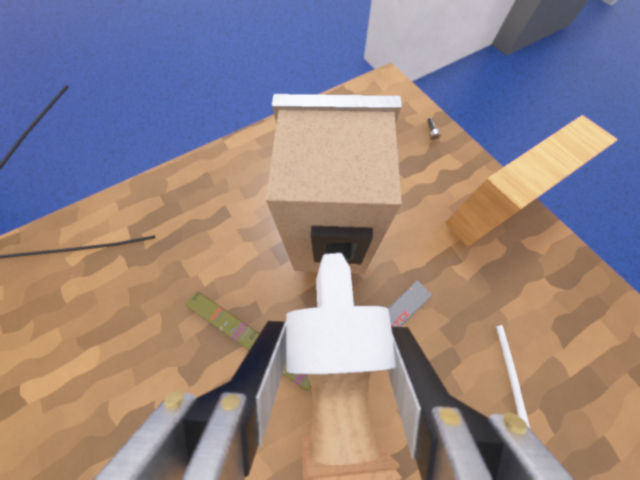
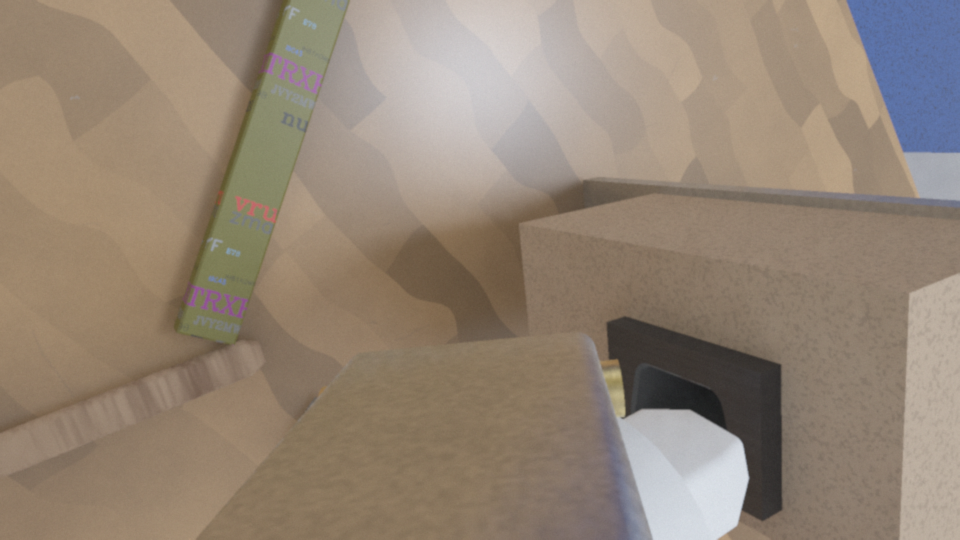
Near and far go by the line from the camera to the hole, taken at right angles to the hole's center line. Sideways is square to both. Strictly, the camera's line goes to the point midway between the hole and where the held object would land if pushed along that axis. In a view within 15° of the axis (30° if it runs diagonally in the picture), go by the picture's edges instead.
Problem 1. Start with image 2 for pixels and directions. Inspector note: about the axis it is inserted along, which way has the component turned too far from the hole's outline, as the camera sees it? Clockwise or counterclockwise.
clockwise

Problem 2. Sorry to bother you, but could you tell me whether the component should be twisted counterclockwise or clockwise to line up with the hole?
Counterclockwise

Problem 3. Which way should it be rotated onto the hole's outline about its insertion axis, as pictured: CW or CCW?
CCW

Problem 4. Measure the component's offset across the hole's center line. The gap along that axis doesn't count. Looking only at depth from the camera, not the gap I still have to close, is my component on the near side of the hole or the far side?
It's on the near side.

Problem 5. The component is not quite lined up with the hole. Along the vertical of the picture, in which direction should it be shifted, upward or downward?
Upward

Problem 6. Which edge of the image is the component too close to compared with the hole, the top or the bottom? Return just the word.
bottom

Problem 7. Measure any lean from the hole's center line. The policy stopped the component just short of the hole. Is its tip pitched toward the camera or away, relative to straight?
Its tip is pitched toward the camera.

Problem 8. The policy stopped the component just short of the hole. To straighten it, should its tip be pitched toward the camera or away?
Its tip should be pitched away from the camera.

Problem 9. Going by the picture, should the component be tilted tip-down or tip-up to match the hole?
tip-down

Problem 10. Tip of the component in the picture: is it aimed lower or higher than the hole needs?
higher

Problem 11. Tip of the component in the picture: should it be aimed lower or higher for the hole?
lower
